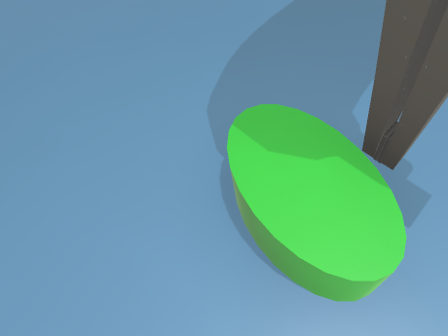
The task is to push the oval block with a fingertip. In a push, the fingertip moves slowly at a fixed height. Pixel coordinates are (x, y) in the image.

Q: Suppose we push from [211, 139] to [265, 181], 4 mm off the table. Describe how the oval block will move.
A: It slides along with almost no turn.

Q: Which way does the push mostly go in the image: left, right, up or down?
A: right
